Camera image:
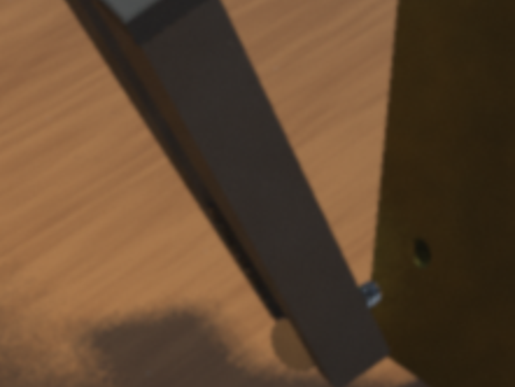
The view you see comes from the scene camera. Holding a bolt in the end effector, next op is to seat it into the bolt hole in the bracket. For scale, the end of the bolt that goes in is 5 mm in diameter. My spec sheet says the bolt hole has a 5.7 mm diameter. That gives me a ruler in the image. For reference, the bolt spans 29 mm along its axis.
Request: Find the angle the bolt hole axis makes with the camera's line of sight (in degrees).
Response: 53.3
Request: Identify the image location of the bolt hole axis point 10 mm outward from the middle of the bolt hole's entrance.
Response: (384, 264)
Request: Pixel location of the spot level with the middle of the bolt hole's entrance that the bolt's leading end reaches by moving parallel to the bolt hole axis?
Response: (433, 271)
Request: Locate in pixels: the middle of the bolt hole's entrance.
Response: (420, 252)
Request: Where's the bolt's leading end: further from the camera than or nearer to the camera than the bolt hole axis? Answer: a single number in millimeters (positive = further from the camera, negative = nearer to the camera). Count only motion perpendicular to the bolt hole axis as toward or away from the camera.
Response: -2.5
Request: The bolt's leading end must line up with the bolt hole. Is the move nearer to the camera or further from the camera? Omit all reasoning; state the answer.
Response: further
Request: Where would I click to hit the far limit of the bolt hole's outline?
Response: (412, 255)
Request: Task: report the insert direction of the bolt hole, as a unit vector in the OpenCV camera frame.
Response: [0.82, -0.29, 0.50]
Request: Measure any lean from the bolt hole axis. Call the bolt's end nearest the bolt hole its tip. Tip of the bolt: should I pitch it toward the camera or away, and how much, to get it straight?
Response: Toward, 14.4°
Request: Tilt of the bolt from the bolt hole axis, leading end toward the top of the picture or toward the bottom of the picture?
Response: up
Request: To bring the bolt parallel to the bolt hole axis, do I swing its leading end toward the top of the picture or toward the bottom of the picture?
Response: down
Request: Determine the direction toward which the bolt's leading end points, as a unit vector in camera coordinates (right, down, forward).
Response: [0.60, -0.43, 0.67]
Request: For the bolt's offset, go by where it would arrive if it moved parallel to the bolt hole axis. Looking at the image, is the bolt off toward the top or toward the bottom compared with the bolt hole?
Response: It's off toward the bottom of the image.
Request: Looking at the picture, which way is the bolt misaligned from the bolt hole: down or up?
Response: Down
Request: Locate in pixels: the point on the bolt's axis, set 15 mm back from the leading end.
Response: (332, 318)
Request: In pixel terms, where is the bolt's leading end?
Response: (372, 291)
